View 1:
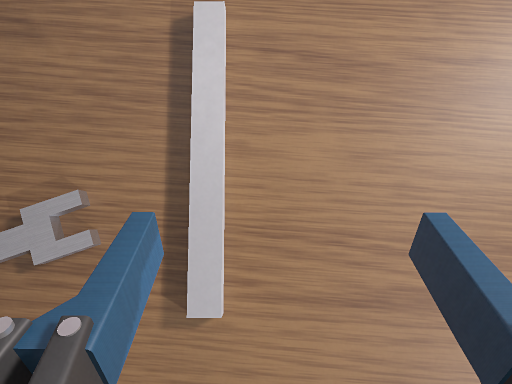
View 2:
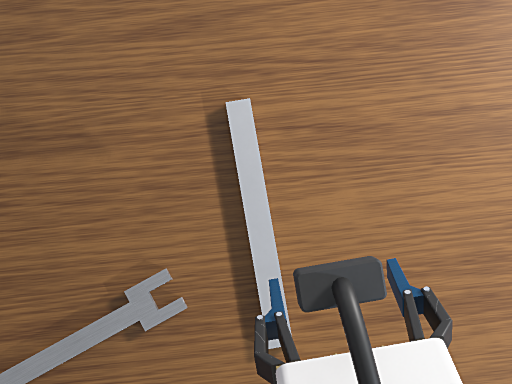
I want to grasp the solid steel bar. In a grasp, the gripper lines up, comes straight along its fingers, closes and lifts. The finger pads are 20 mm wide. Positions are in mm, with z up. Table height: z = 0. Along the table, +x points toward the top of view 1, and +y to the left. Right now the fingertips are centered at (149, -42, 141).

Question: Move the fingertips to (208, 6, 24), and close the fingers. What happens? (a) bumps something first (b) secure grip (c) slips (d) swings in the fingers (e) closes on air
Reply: e

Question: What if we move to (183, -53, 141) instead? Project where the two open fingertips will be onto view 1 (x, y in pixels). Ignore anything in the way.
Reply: (191, 142) and (438, 142)

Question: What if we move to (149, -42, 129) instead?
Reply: (169, 233) and (400, 234)

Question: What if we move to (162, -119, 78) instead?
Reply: (332, 209) and (495, 209)

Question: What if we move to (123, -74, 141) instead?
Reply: (246, 310) and (511, 311)
